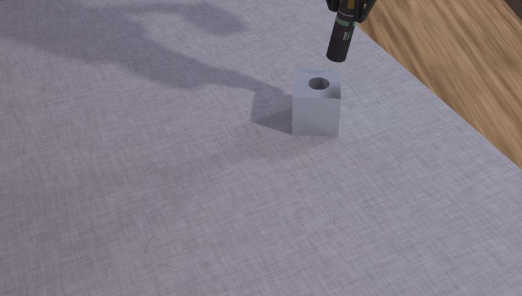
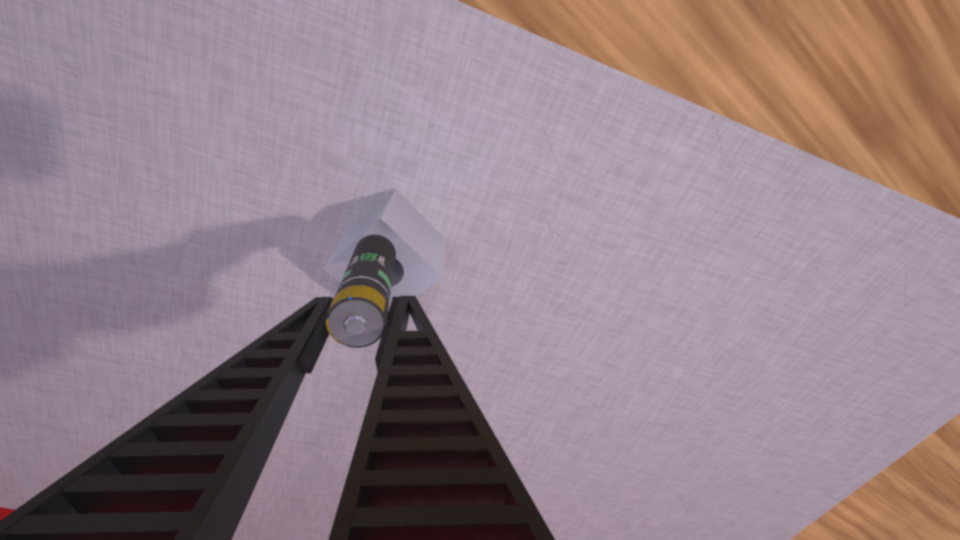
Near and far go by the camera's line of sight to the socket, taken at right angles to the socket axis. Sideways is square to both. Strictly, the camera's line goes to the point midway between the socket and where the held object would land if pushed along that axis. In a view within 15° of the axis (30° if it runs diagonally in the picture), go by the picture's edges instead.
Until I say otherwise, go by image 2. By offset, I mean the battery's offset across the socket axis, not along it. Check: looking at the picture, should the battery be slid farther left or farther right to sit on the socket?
Farther right
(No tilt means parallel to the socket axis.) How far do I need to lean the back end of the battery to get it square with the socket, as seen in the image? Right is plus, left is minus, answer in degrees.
-3.2°
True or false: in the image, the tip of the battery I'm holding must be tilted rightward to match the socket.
True
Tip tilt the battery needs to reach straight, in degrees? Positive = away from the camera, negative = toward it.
-9.6°
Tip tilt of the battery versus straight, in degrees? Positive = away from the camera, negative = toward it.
+9.6°
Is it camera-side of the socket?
Yes.
